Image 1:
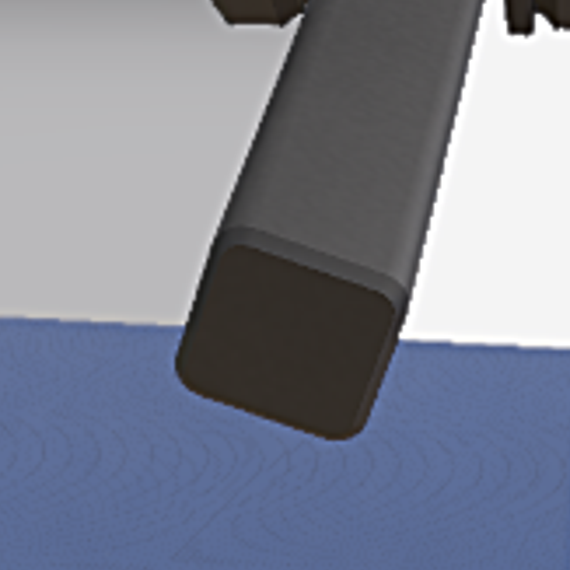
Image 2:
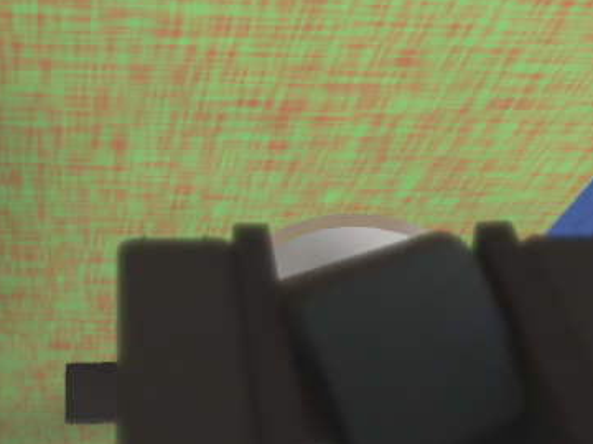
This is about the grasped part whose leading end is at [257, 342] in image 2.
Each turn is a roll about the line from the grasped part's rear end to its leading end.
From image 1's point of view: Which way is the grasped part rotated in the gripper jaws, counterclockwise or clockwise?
Clockwise
